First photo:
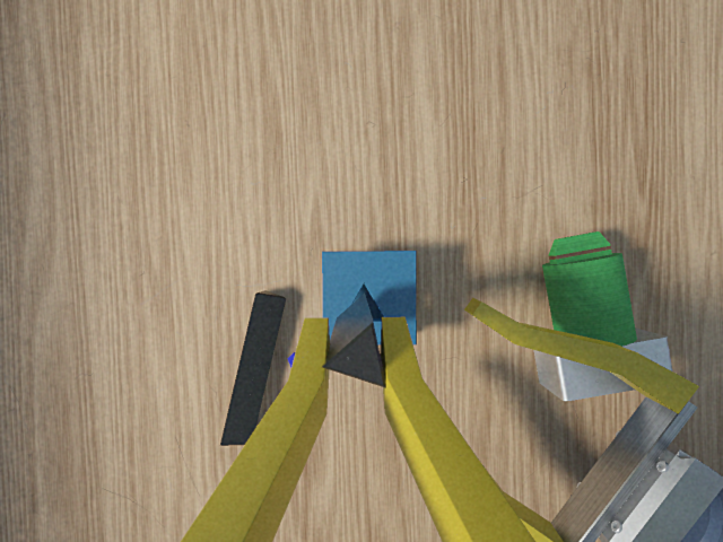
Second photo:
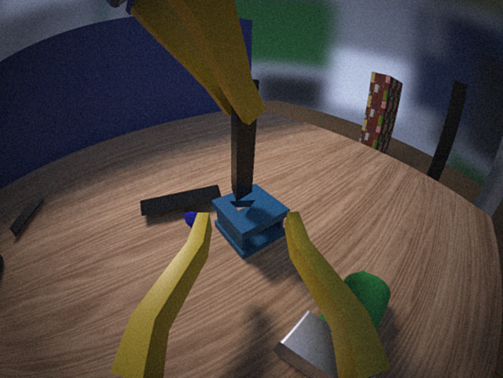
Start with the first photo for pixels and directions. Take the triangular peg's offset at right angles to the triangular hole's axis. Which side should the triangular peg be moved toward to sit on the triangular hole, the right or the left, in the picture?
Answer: right

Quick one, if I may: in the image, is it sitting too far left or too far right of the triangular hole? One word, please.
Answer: left

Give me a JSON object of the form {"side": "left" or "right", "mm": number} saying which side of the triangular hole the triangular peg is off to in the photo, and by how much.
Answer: {"side": "left", "mm": 2.9}

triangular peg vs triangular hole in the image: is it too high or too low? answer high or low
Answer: low

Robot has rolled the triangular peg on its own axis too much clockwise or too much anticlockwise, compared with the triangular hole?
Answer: clockwise

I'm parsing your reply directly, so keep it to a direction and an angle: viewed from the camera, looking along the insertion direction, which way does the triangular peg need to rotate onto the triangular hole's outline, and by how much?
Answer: counterclockwise 19°

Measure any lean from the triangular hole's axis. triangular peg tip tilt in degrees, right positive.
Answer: -3

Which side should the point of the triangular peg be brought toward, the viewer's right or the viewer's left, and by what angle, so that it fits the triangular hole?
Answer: The viewer's right, 3°
